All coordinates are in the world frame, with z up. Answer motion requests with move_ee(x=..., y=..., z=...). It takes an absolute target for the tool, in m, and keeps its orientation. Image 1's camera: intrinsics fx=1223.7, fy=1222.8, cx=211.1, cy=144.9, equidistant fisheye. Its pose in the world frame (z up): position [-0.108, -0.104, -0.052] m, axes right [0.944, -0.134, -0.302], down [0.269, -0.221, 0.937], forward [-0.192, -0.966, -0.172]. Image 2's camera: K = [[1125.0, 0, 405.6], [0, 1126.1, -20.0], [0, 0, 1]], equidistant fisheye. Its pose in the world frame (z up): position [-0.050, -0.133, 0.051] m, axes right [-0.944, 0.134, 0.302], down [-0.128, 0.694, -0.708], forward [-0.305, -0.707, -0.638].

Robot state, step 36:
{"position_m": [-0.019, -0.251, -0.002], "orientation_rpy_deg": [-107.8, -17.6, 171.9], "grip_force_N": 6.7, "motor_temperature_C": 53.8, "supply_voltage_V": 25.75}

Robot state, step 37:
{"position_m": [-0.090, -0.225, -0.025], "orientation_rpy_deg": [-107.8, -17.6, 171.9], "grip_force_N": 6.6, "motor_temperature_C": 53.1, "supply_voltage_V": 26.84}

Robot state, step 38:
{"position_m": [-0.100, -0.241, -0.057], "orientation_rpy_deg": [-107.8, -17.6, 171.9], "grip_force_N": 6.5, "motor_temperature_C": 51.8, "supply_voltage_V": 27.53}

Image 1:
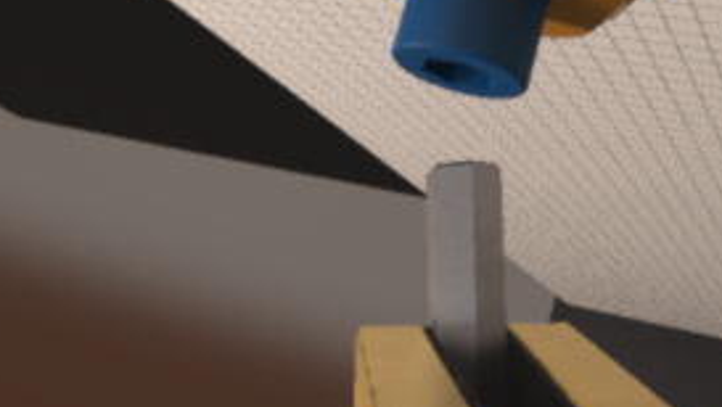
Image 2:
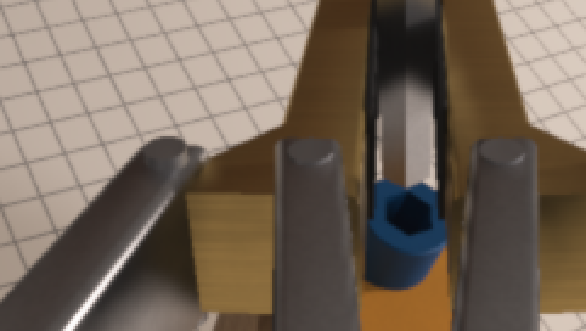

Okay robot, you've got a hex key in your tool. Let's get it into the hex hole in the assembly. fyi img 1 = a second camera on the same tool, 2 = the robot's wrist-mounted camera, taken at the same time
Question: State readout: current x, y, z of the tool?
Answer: [-0.100, -0.241, -0.057]
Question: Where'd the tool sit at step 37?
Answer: [-0.090, -0.225, -0.025]
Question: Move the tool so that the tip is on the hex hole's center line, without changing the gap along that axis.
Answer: move_ee(x=-0.103, y=-0.239, z=-0.057)
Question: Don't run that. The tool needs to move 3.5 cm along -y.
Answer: move_ee(x=-0.100, y=-0.276, z=-0.057)
